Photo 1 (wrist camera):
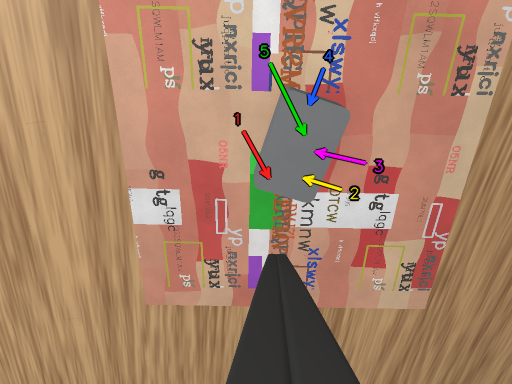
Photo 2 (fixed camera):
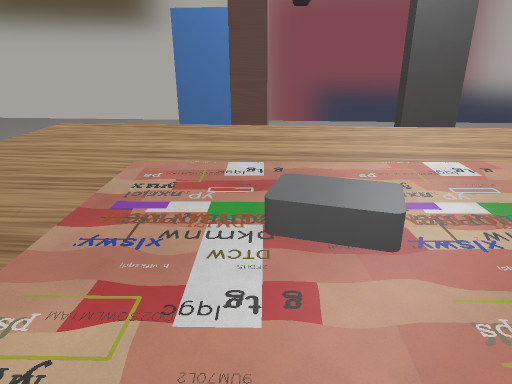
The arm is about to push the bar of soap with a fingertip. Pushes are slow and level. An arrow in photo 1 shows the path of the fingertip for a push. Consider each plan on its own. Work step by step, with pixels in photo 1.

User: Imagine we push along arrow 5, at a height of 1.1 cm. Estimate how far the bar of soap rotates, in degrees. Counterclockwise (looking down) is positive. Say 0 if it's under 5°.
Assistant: Center of mass: (298, 146)
Path: (270, 64) to (304, 133)
Looking along the push, its line passes 0.8 cm left of the center of mass.
Pushing on the left turns it clockwise.
Answer: -17

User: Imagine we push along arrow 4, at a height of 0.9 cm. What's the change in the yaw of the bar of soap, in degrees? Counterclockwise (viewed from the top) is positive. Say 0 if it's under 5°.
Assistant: Center of mass: (298, 146)
Path: (323, 69) to (310, 103)
Looking along the push, its line passes 0.3 cm right of the center of mass.
That leaves almost no lever to turn it.
Answer: 0
